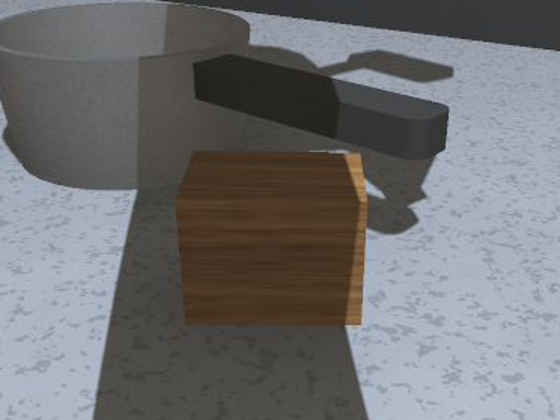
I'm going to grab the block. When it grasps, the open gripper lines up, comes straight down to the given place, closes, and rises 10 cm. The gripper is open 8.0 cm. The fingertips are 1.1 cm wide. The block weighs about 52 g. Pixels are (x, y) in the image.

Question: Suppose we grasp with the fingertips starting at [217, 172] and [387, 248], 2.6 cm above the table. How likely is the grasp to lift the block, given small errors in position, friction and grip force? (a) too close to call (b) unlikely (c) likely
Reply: a
